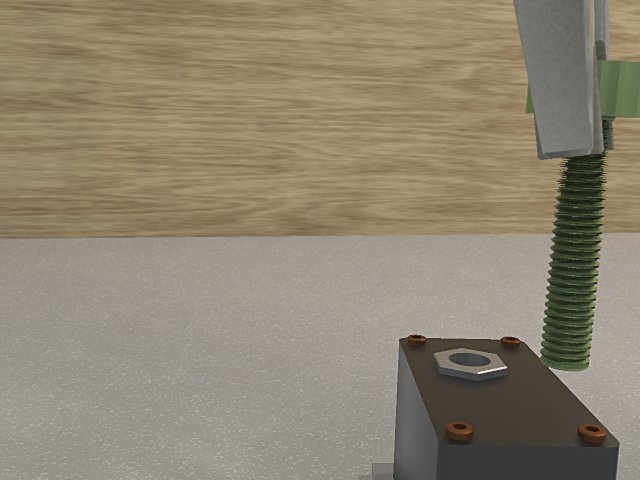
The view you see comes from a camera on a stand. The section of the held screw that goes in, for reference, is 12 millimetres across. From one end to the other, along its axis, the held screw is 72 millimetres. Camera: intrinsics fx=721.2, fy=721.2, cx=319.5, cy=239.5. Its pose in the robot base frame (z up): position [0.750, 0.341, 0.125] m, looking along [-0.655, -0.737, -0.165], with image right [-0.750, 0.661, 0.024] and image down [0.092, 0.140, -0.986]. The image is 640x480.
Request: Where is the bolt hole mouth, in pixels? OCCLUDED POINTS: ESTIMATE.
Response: [469, 359]
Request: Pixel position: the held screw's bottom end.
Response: [563, 363]
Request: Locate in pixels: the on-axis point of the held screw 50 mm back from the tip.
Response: [584, 159]
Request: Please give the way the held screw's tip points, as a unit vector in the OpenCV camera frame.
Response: [-0.04, 0.99, 0.16]
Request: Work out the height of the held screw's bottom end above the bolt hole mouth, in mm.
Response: 12 mm
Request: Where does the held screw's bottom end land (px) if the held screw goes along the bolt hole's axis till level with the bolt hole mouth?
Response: [560, 408]
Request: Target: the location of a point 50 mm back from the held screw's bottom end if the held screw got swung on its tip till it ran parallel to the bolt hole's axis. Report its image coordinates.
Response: [580, 159]
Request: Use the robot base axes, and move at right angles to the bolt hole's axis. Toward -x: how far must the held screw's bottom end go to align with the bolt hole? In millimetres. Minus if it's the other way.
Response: +12
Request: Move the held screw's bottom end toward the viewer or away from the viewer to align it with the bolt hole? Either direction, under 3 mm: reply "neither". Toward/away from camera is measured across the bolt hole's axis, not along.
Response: Away
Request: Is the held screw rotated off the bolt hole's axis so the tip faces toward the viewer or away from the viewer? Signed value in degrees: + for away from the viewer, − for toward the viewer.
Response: 0
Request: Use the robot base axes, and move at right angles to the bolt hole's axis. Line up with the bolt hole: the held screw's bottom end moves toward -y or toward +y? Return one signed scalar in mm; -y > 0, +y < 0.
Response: +37
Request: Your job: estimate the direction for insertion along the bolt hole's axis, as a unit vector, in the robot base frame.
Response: [0.00, 0.00, -1.00]
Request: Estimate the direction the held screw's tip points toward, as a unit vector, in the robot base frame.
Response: [0.01, -0.01, -1.00]
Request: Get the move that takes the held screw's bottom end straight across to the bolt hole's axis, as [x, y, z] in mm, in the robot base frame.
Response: [-12.2, -36.9, 0.0]
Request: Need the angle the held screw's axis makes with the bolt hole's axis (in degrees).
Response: 1°
